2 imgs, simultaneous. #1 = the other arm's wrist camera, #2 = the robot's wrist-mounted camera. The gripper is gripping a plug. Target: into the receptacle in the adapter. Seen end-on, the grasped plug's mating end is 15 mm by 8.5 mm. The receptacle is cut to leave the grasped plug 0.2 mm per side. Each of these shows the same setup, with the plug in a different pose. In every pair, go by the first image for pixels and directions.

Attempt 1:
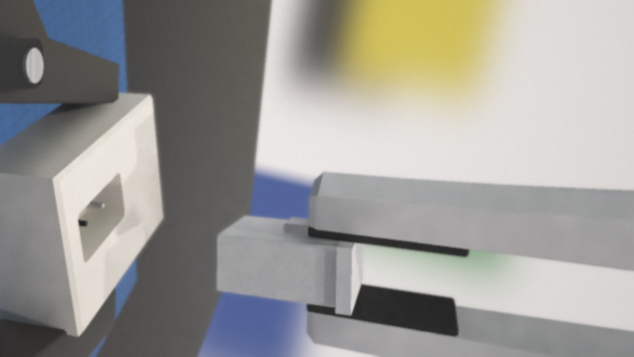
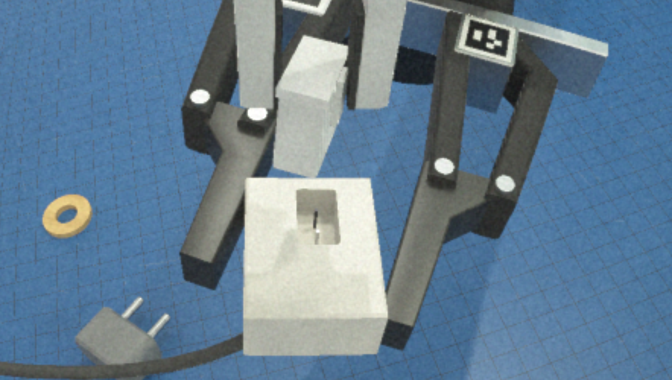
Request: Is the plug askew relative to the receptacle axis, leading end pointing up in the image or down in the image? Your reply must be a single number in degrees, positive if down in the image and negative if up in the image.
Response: 1.1

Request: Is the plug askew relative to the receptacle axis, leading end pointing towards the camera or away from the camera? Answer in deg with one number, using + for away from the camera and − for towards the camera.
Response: 2.8

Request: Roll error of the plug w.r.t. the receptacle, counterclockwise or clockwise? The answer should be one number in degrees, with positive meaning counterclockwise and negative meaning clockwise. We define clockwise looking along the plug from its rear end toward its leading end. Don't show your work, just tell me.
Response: -18.8

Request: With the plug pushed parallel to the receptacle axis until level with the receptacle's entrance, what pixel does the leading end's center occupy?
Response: (108, 233)

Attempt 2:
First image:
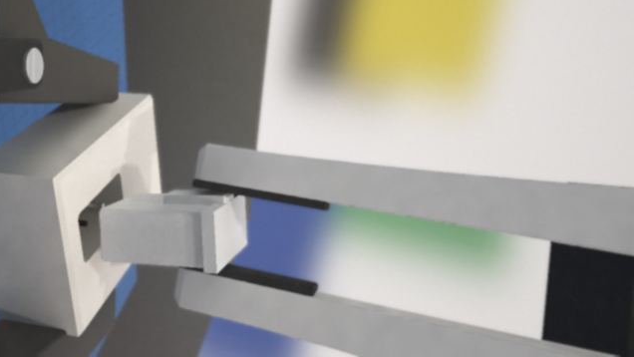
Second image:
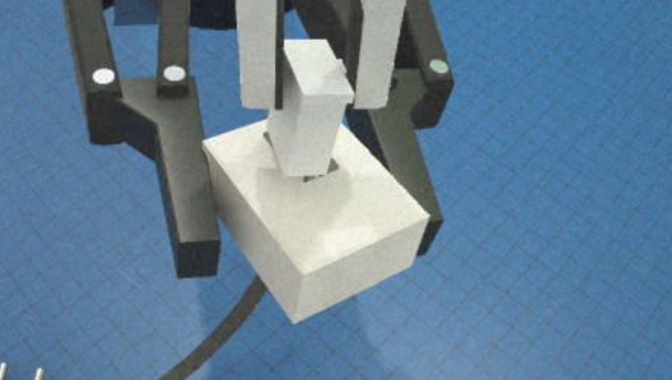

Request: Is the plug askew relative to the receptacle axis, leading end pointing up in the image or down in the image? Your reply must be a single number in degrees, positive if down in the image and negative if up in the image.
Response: 4.7

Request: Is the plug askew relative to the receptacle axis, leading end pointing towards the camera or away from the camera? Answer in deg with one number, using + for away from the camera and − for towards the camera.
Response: 3.1

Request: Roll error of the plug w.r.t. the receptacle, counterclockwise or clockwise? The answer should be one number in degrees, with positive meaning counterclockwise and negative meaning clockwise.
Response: -17.8

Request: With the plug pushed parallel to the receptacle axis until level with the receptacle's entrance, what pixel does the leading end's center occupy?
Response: (108, 223)

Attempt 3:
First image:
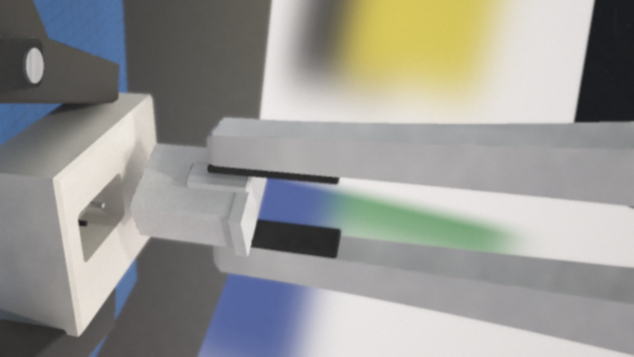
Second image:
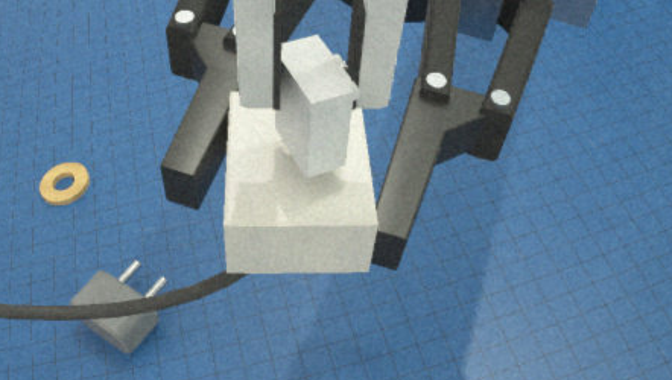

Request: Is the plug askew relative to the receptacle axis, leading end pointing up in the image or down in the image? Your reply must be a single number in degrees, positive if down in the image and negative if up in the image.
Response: 0.0

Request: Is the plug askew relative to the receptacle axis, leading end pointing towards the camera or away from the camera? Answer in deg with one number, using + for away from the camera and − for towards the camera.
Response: 0.0

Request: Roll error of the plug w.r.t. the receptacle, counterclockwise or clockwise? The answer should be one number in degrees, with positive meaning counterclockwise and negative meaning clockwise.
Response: 22.3

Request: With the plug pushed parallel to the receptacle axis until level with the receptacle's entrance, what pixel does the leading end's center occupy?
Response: (126, 186)

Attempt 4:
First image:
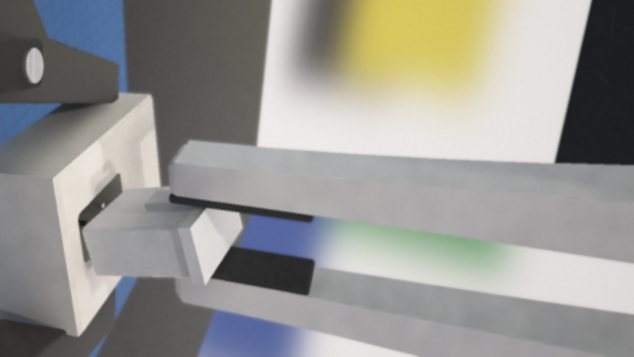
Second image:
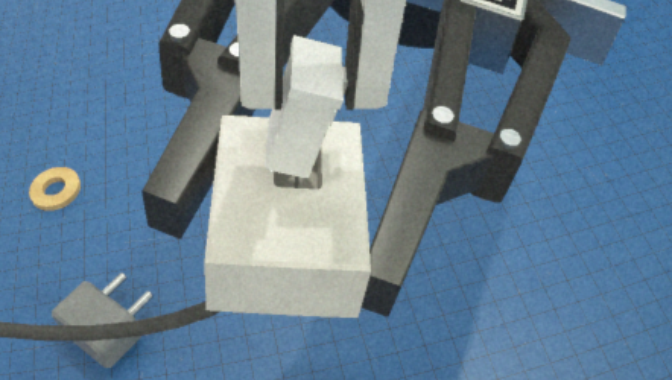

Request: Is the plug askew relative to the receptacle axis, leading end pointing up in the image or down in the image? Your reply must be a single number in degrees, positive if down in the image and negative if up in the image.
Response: 7.2

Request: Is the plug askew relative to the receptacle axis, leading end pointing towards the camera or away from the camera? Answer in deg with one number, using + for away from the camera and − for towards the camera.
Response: 9.9

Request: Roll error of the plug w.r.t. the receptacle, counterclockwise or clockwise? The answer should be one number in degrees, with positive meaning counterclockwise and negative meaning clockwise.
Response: -2.0

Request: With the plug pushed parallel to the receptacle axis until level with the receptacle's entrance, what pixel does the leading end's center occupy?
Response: (102, 228)
